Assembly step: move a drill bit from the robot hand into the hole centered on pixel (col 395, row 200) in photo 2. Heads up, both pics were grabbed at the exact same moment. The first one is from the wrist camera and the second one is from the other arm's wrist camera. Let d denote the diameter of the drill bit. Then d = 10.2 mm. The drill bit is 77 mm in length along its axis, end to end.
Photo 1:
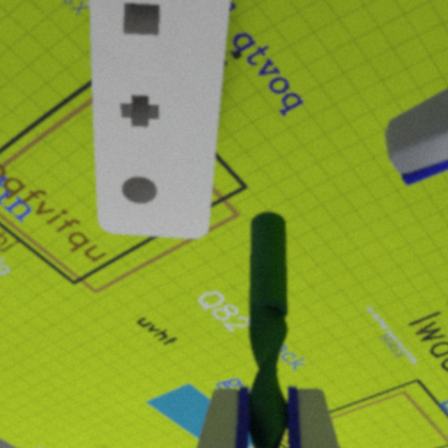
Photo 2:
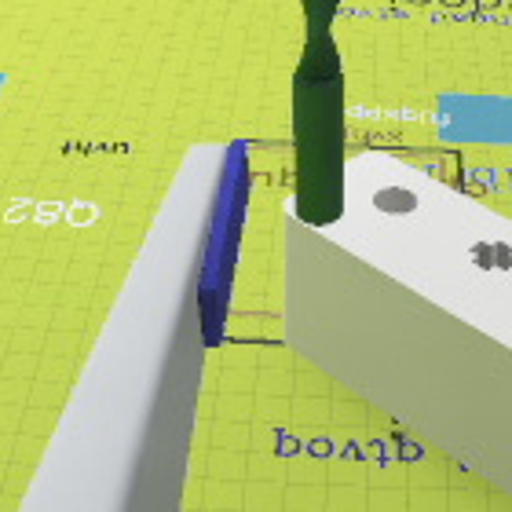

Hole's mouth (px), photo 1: [139, 190]
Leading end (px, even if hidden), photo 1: [268, 221]
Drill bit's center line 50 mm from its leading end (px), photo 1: [268, 363]
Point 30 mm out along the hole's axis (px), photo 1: [127, 255]
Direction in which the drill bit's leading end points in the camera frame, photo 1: [0.00, -0.84, 0.54]
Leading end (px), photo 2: [319, 214]
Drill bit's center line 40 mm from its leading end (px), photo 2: [318, 48]
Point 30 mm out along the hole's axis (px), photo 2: [403, 98]
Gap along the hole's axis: 22.9 mm
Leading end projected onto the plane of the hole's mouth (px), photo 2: [316, 296]
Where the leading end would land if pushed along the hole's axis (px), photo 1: [268, 173]

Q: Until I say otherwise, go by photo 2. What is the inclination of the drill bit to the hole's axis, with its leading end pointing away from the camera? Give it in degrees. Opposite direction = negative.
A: -1

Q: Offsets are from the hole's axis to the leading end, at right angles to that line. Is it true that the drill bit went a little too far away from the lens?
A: No

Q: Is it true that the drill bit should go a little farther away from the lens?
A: Yes

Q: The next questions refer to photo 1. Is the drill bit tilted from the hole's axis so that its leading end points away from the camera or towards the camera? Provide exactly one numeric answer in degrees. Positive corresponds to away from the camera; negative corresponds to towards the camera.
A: -2

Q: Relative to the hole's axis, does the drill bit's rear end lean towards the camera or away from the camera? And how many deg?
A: Away, 2 degrees
